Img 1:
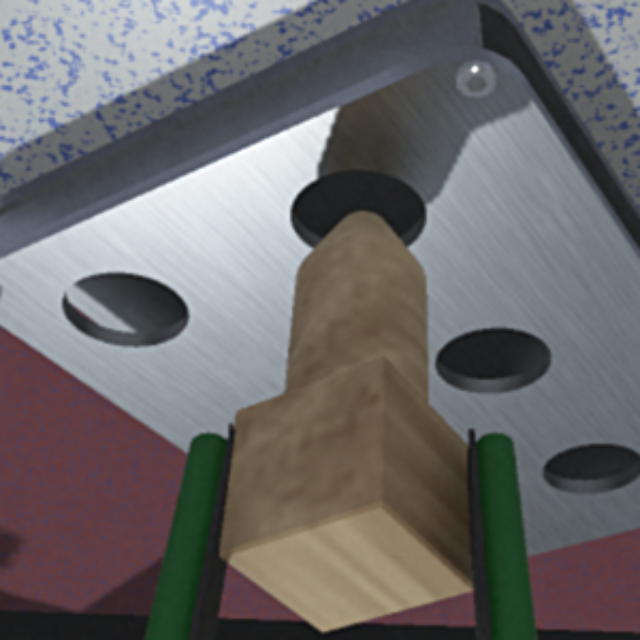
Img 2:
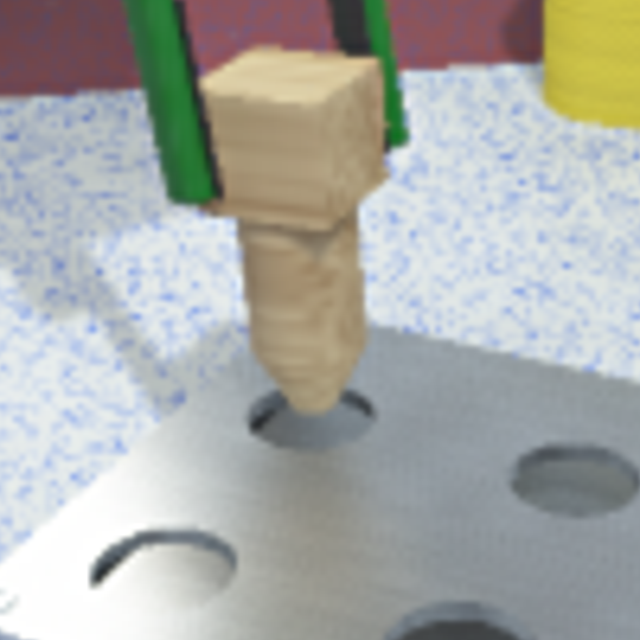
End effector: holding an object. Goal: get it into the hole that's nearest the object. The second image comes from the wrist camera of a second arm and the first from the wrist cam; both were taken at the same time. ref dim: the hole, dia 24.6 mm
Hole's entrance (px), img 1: (358, 217)
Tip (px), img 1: (363, 227)
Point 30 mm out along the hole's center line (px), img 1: (356, 357)
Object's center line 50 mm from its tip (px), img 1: (353, 474)
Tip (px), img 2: (315, 403)
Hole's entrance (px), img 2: (311, 416)
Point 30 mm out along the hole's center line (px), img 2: (306, 276)
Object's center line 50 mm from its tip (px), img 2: (291, 156)
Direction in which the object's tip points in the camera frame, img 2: [0.02, 0.89, 0.46]
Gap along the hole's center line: 2.5 mm
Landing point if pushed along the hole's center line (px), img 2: (315, 415)
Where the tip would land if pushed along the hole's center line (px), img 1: (363, 217)

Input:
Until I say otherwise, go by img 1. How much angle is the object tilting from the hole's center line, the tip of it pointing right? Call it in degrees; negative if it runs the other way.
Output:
1

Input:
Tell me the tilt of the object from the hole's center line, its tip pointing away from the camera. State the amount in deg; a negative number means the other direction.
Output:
4

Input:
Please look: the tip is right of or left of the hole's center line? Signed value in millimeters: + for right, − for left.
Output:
0.9

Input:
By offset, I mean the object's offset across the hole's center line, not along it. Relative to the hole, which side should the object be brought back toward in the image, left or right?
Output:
Left
